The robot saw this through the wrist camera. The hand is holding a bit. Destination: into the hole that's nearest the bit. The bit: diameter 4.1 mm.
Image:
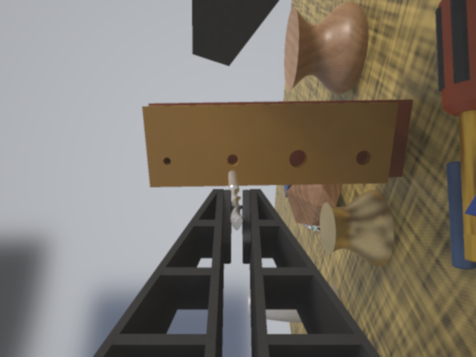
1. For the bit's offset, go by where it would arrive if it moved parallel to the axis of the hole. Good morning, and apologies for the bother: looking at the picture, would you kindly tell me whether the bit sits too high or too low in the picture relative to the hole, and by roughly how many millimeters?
Too low, by 4.2 mm
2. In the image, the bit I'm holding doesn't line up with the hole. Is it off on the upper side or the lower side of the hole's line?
lower
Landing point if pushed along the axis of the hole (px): (232, 167)
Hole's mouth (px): (232, 160)
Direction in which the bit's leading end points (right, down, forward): [-0.04, -0.24, 0.97]
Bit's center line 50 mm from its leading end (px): (236, 206)
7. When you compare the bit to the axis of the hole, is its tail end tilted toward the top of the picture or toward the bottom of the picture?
Up
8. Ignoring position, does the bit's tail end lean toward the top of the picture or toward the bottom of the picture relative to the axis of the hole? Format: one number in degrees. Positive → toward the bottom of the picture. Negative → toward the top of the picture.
-3
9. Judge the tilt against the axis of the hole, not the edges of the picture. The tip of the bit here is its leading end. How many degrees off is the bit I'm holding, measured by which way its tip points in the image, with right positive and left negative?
-2°
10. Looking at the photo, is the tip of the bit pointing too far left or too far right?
It's pointing too far left.
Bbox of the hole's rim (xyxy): [227, 154, 238, 165]
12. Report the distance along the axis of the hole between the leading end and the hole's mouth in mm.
Can't tell exactly from nearly end-on: about 1 to 18 mm. A look from the side would help.
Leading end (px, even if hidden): (232, 174)
